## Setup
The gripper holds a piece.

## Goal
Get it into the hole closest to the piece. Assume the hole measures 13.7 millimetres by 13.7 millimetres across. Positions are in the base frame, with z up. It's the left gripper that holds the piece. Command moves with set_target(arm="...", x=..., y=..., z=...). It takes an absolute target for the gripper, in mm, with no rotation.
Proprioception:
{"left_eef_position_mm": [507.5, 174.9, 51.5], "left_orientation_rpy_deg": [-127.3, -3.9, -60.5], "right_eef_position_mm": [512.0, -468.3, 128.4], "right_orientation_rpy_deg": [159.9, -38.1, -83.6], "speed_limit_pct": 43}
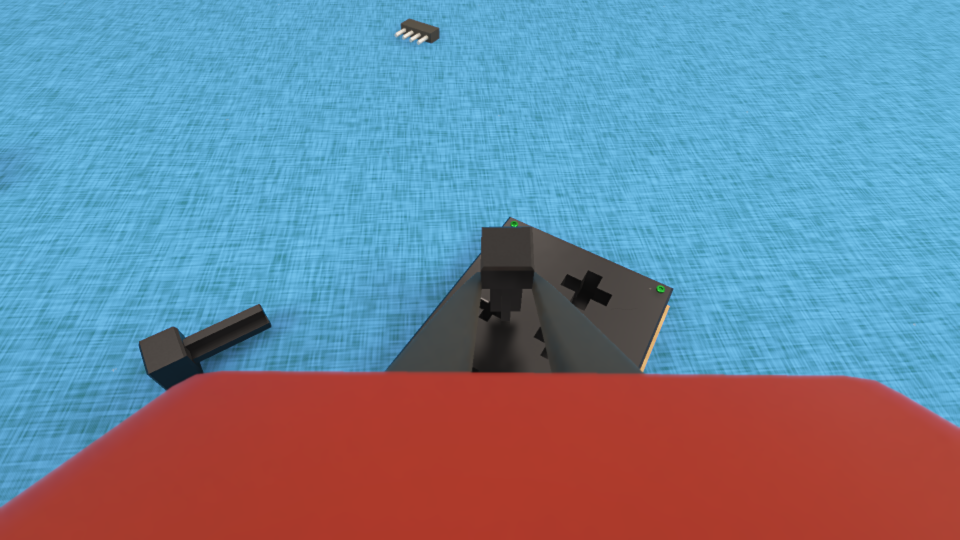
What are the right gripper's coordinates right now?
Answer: [512.0, -468.3, 128.4]
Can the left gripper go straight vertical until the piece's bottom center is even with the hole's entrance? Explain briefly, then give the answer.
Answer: Now at [507.5, 174.9, 51.5]
Move by [0.0, 0.0, -6.6]
x: 507.5 + 0.0 = 507.5
y: 174.9 + 0.0 = 174.9
z: 51.5 - 6.6 = 44.9
Answer: set_target(arm="left", x=507.5, y=174.9, z=44.9)
